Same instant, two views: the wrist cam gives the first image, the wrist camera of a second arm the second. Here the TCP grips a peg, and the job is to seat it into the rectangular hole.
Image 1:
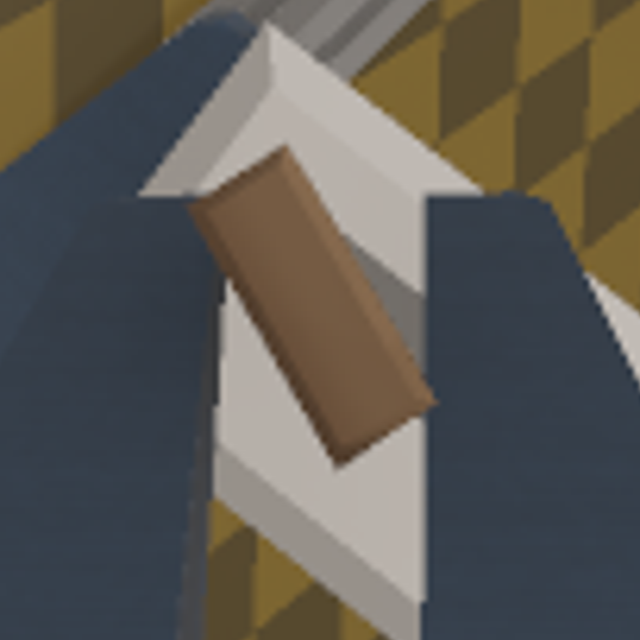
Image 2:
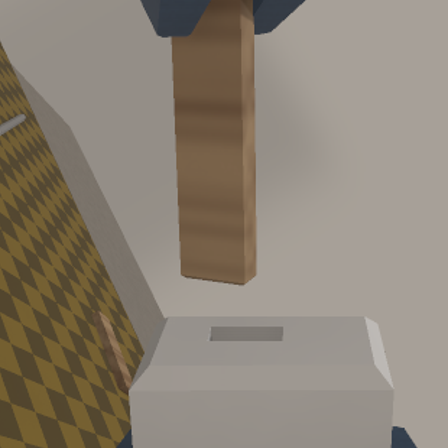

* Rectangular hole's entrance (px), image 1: (391, 332)
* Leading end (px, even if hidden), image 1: (327, 293)
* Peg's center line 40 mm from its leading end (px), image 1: (314, 302)
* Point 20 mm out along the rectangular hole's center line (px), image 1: (384, 356)
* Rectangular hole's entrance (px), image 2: (246, 333)
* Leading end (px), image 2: (219, 278)
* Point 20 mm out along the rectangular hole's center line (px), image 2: (243, 203)
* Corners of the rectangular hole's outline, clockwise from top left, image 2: (211, 326), (283, 326), (282, 341), (207, 341)
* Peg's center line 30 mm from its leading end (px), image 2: (213, 66)
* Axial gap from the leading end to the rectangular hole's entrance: 8.8 mm
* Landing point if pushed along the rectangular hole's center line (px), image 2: (220, 333)
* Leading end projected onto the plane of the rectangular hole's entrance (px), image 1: (333, 286)

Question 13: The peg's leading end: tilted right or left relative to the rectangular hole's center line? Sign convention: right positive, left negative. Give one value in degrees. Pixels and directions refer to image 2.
0

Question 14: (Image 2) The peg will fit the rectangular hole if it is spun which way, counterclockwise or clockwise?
counterclockwise

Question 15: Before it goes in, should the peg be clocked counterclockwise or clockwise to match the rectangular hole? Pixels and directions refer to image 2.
counterclockwise

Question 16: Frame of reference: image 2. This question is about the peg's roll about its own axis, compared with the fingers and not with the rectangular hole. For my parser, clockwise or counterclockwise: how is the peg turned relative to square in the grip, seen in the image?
counterclockwise

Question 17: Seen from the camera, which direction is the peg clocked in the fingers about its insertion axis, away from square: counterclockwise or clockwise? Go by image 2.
counterclockwise

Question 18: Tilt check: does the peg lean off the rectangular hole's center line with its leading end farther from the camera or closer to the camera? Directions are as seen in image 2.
Closer

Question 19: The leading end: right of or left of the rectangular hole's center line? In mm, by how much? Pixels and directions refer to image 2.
Left, 3.7 mm

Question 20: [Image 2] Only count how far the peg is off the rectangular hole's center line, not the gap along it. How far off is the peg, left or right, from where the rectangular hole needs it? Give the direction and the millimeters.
3.7 mm left
